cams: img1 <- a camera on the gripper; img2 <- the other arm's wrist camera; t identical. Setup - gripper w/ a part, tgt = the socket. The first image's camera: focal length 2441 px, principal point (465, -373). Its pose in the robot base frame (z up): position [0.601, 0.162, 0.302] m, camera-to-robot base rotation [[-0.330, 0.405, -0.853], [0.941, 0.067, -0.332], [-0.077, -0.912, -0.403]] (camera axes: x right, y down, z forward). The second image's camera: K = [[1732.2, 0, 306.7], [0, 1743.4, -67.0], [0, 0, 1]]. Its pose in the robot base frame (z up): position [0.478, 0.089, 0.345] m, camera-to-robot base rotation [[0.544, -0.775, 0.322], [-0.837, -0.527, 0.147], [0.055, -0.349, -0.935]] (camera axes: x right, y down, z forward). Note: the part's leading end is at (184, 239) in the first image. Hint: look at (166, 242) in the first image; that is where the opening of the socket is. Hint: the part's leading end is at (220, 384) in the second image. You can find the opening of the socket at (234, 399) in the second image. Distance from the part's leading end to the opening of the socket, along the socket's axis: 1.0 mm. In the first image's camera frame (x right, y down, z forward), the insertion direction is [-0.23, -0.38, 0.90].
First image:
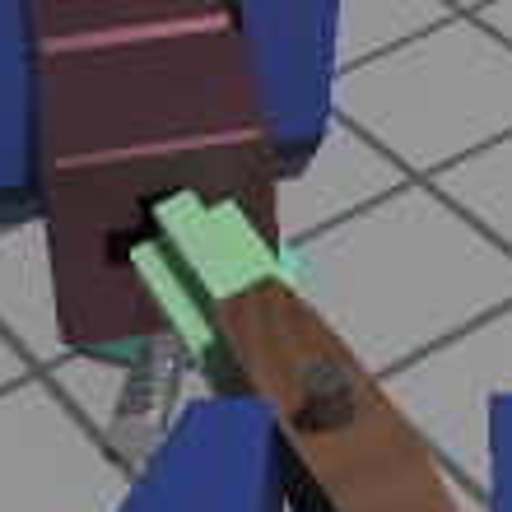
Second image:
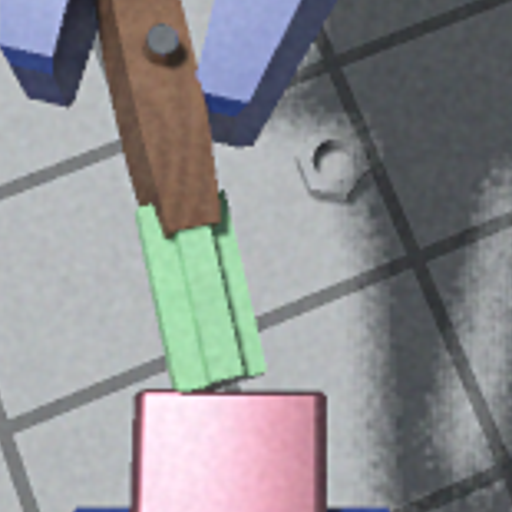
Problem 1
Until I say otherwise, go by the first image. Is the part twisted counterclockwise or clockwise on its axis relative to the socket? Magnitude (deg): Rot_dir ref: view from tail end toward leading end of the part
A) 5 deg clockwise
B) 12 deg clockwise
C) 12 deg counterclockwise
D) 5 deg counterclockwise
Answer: C

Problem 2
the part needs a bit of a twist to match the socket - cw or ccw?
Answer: cw

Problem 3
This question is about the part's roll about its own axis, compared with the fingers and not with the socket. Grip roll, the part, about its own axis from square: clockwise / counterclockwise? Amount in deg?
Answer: Counterclockwise, 12 deg

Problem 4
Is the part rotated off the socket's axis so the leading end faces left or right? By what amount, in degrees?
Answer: Left, 14 deg

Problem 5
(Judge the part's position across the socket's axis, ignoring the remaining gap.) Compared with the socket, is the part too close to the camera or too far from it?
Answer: Too close

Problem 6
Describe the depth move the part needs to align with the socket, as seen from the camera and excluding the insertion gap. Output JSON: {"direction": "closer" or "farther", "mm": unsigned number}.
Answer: {"direction": "farther", "mm": 0.7}
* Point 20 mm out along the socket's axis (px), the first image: (209, 455)
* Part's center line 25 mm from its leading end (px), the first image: (351, 478)
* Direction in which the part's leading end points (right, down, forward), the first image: [-0.46, -0.32, 0.83]
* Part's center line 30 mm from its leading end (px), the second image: (139, 26)
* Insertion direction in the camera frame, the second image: [0.00, 0.94, -0.35]
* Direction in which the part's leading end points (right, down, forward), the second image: [0.24, 0.91, -0.32]
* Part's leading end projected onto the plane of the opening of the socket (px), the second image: (220, 398)
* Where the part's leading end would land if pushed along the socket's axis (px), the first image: (182, 229)

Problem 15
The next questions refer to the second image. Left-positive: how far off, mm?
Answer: 1.1 mm

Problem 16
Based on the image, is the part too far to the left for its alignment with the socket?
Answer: Yes
